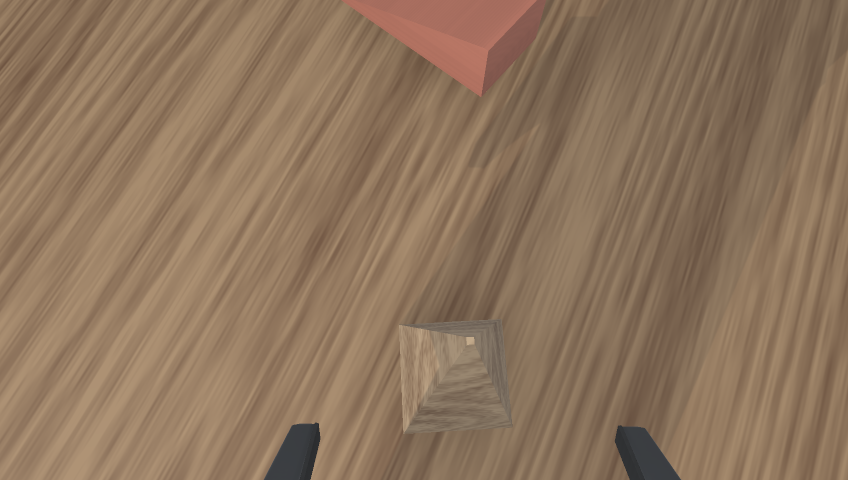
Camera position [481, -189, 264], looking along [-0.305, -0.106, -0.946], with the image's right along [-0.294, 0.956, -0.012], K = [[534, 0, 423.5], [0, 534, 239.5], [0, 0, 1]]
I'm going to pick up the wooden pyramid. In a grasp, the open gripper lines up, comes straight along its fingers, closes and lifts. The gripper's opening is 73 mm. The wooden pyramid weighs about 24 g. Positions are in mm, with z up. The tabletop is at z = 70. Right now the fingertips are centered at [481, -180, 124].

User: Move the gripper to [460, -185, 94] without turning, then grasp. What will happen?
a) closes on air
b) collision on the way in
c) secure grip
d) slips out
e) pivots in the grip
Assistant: c

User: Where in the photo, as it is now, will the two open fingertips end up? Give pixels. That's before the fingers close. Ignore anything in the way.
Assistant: [345, 355] and [578, 357]

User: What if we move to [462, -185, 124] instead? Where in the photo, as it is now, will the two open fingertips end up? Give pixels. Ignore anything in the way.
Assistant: [325, 353] and [608, 354]

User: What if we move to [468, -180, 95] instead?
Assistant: [352, 388] and [592, 390]

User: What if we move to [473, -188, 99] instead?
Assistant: [320, 395] and [567, 396]

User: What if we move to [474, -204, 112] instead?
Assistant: [254, 379] and [518, 381]

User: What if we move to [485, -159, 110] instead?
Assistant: [398, 470] and [674, 473]

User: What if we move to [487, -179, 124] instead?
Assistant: [315, 457] and [616, 460]
